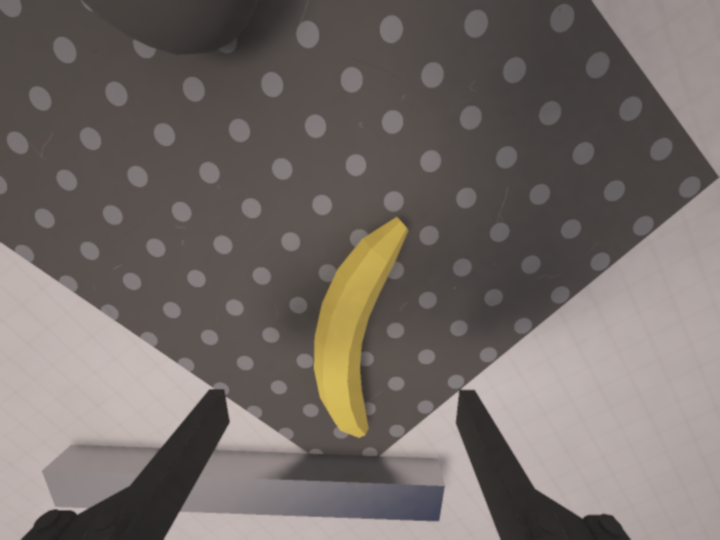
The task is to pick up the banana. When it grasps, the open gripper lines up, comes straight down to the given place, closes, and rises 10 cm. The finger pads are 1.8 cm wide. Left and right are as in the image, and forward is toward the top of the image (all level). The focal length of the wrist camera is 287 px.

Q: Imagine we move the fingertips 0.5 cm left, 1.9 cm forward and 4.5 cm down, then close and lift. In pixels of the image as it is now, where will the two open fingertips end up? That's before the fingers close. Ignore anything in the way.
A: [251, 320] and [426, 319]

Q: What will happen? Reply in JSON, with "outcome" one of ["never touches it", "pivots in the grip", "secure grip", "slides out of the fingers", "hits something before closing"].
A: {"outcome": "secure grip"}

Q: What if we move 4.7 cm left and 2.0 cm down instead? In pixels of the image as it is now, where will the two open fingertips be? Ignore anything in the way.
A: [153, 375] and [350, 375]

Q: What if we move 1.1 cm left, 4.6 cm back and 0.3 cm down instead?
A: [219, 478] and [422, 479]

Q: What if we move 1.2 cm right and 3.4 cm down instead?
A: [277, 360] and [459, 360]

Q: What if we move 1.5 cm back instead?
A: [231, 433] and [453, 434]

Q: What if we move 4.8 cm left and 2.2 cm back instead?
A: [129, 445] and [345, 446]

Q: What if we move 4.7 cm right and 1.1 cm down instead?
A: [337, 390] and [551, 390]

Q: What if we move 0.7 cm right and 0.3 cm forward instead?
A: [242, 400] and [474, 401]
